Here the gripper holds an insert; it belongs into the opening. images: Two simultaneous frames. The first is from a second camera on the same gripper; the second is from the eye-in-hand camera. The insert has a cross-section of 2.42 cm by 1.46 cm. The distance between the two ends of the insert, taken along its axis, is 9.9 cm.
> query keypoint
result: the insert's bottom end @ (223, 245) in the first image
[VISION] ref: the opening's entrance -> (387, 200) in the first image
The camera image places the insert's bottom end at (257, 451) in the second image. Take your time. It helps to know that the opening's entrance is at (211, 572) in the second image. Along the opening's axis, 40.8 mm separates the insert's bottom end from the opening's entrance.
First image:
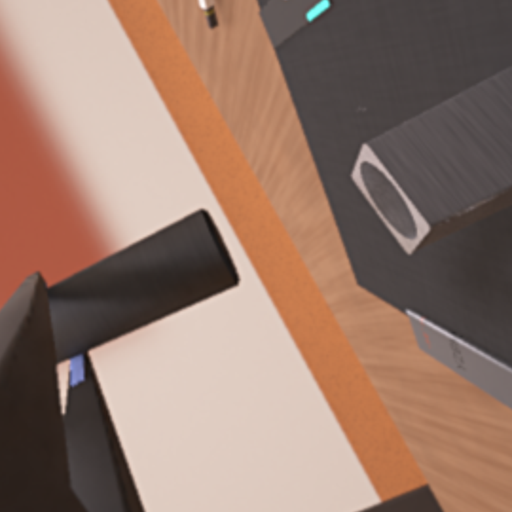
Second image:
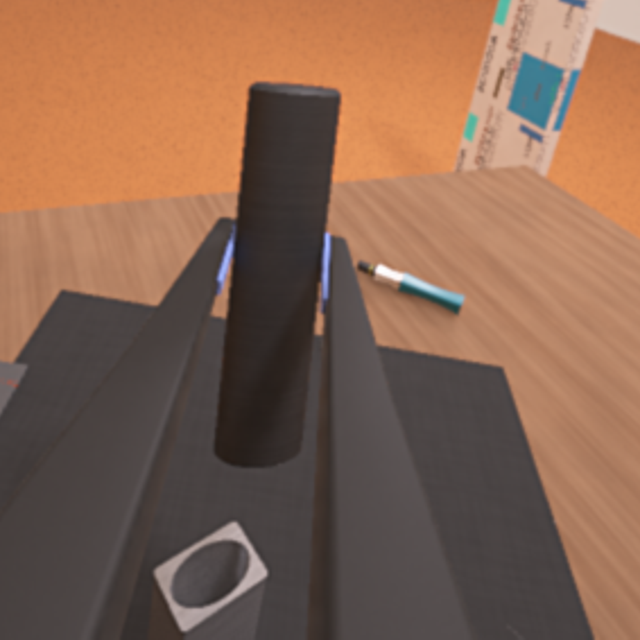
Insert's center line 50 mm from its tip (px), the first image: (75, 315)
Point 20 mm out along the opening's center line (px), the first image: (313, 237)
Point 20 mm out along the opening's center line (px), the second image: (218, 523)
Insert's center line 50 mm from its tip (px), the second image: (276, 273)
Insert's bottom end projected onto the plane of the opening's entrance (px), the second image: (239, 553)
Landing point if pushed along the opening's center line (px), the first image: (365, 171)
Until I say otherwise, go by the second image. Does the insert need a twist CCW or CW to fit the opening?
It needs a 22° twist CCW.
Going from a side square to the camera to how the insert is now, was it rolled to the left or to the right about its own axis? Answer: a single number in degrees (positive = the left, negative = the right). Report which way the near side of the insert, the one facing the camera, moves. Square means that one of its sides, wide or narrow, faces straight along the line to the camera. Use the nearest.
-18
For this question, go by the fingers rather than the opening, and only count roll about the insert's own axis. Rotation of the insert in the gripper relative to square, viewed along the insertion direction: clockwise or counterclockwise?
Counterclockwise
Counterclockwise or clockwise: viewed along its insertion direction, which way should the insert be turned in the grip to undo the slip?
It should be turned clockwise in the grip.
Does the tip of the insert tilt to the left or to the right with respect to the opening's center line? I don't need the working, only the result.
Right
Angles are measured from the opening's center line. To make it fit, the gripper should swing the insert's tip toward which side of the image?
Left
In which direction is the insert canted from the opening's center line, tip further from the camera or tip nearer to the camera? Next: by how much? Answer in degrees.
Nearer, 14°
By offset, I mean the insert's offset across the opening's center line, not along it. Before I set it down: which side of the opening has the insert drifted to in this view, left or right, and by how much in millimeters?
Right, 7.2 millimeters
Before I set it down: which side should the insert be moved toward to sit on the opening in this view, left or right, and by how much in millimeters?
Left, 7.2 millimeters
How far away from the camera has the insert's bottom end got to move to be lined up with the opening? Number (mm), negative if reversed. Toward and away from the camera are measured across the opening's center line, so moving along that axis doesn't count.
-6.5
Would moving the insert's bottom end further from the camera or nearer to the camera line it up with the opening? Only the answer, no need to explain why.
Nearer
